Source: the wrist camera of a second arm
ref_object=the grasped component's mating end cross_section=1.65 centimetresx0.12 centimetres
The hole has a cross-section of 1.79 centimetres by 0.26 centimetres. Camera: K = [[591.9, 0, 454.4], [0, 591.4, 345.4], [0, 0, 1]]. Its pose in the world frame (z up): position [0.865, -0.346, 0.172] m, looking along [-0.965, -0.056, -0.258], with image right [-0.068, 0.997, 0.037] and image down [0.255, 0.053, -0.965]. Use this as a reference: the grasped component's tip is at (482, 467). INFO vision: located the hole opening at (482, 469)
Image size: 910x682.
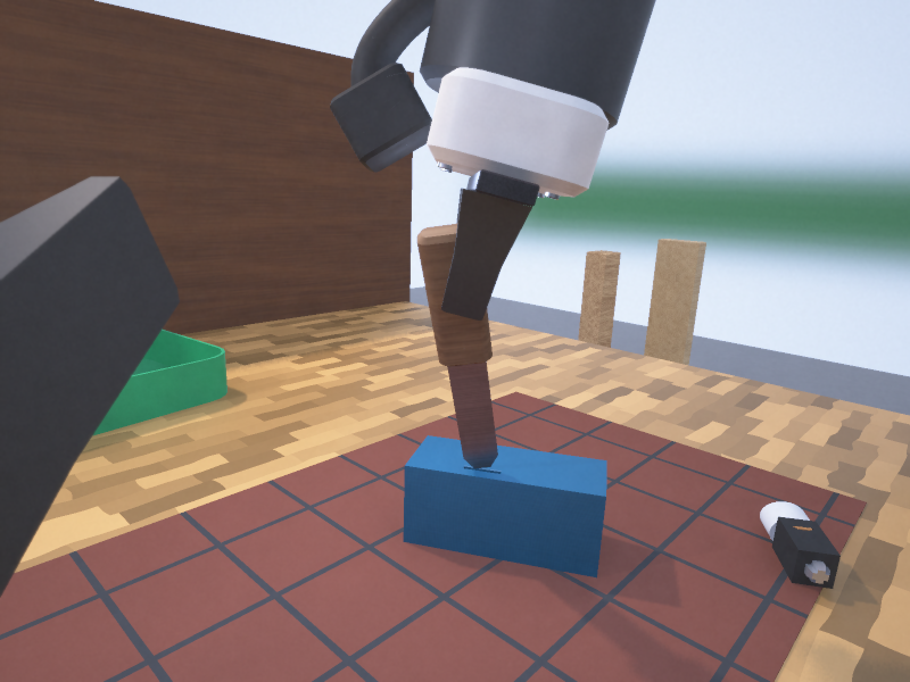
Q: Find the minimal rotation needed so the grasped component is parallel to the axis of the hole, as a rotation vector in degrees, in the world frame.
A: [-8, -22, 0]

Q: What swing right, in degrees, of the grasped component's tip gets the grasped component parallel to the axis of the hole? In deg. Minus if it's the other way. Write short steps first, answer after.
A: Tip at (482, 467)
50 mm back along its center line: (470, 388)
If it were straight, that would be at (487, 368)
The difference has a component of 15.7 px left
At about 2.25 px/mm, that's 15.7 / 2.25 = 7.0 mm
Its top leans asin(7.0 / 50) = 8° that way, so its tip points right
So: -8

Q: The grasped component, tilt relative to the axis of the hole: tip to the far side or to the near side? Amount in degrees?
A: 22 degrees to the far side

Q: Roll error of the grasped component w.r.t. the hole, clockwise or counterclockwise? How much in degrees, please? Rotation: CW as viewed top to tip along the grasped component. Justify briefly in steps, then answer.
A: Across its tip, its midline runs from (474, 468) to (490, 466)
Matched to the hole, that would run from (474, 466) to (490, 468)
So it's rolled about 15° counterclockwise
So: 15 degrees counterclockwise

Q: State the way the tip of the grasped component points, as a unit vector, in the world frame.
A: [-0.37, 0.14, -0.92]

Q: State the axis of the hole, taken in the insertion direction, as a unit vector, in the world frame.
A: [0.00, 0.00, -1.00]
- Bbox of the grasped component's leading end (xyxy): [474, 466, 490, 468]
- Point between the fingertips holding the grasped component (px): (460, 308)
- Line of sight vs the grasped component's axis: 42 degrees
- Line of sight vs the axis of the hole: 63 degrees
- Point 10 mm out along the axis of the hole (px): (483, 450)
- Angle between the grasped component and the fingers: 31 degrees

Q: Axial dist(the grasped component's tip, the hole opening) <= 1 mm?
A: Yes
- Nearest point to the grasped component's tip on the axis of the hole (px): (482, 467)
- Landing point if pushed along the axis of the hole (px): (482, 469)
